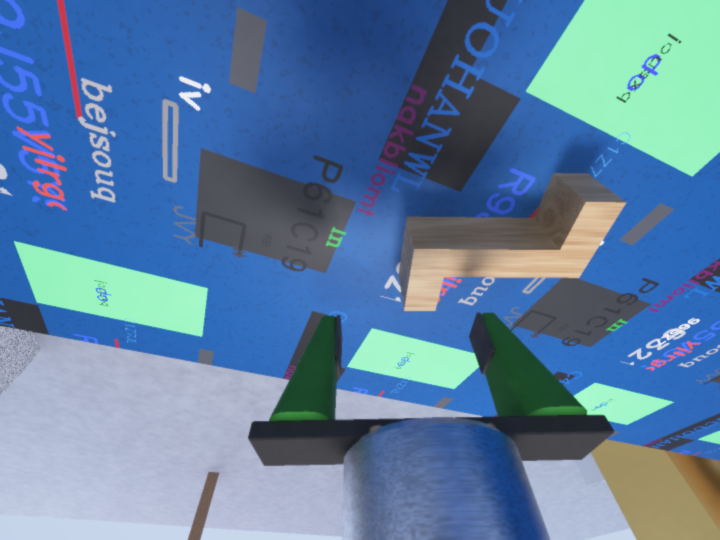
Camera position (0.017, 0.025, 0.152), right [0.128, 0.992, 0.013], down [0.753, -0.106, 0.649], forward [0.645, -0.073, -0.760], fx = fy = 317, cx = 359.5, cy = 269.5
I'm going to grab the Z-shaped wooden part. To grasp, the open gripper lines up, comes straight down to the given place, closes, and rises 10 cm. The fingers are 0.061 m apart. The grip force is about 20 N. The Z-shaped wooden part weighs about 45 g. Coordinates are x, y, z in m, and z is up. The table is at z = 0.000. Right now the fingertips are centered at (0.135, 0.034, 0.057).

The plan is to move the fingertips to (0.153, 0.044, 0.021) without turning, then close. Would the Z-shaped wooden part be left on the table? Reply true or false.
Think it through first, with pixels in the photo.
Open fingertips: (366, 296) and (470, 294)
Their height above the table: 0.021 m
Way in: clear.
The fingers overlap it by 0.009 m from their tips.
Width at the pads: 0.017 m
Once gripped, the pads press on it head-on.
Weight: about 45 g
Center of mass: (490, 246), 0.047 m horizontally from the middle of where it's gripped
The pads can hold that.
Answer: false
